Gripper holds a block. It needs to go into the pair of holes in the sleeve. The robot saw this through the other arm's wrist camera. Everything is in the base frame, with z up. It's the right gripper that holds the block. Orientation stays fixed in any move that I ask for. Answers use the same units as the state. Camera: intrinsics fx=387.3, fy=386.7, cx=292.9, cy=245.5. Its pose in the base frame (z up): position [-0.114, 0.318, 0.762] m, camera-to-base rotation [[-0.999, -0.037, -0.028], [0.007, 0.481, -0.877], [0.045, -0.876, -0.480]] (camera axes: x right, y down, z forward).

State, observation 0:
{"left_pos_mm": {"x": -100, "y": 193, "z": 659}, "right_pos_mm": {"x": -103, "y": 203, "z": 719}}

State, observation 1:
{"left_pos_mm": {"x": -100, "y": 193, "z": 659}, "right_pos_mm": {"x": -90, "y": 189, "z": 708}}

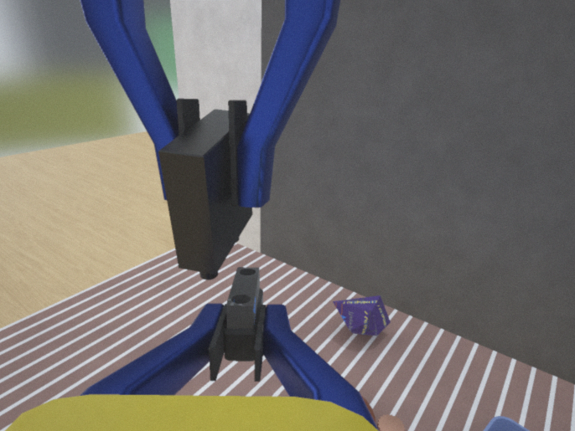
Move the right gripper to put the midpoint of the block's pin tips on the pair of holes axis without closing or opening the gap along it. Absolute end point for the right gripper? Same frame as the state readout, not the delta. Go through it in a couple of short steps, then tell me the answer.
Now at {"x": -90, "y": 189, "z": 708}
Move by {"x": -10, "y": 6, "z": 1}
x: -90 - 10 = -100
y: 189 + 6 = 195
z: 708 + 1 = 709
Answer: {"x": -100, "y": 195, "z": 709}
